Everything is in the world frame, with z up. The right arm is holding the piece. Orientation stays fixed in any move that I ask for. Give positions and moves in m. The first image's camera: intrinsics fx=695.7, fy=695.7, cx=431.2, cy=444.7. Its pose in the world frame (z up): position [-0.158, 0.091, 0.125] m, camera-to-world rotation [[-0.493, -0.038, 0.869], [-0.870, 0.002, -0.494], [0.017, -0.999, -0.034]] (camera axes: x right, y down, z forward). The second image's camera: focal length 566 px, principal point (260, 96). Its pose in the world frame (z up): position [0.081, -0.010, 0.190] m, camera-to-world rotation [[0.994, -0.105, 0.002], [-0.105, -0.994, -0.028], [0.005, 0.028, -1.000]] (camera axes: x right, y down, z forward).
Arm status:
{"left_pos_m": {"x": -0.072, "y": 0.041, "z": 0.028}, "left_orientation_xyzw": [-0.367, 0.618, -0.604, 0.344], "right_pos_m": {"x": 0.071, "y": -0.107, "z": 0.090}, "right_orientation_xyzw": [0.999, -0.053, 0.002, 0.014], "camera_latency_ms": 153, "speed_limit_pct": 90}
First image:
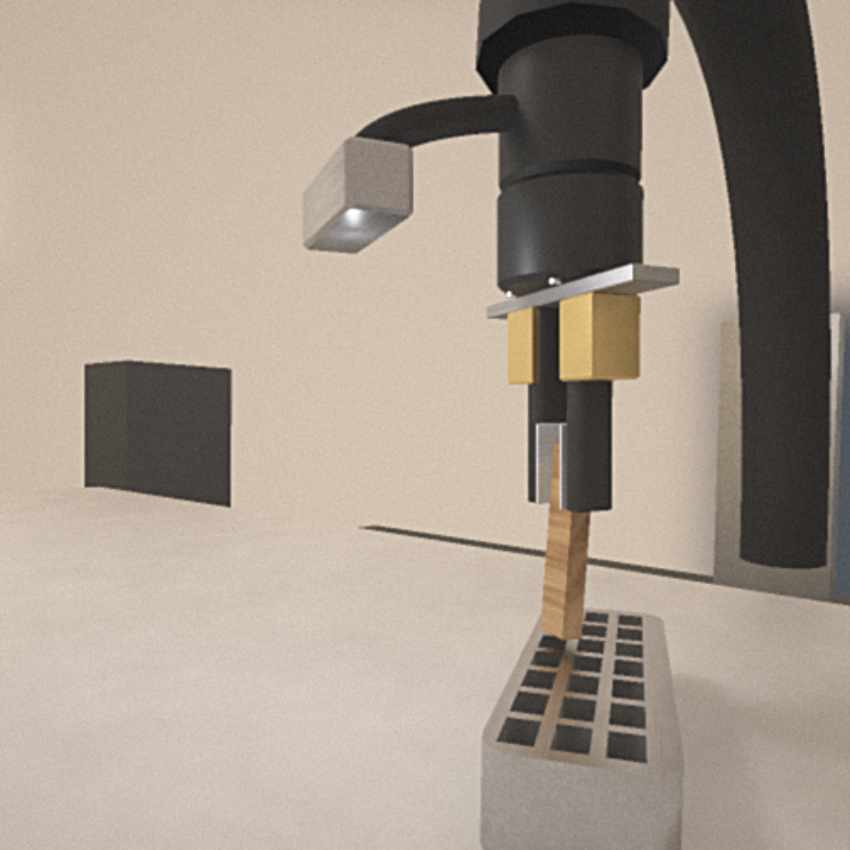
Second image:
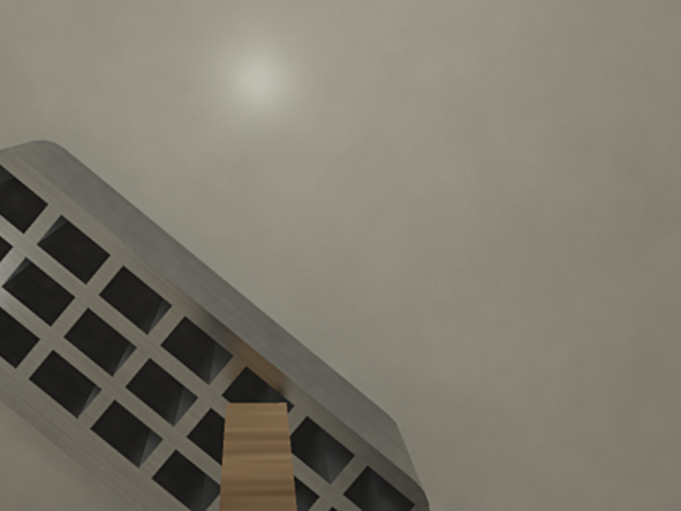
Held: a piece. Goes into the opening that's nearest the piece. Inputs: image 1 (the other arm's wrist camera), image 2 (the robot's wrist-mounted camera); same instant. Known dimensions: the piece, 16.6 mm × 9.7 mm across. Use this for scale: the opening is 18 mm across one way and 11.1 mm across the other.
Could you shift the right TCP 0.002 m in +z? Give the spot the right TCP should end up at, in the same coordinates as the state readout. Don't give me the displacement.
{"x": 0.071, "y": -0.107, "z": 0.092}
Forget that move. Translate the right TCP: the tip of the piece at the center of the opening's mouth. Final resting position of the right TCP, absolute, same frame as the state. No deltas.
{"x": 0.072, "y": -0.104, "z": 0.087}
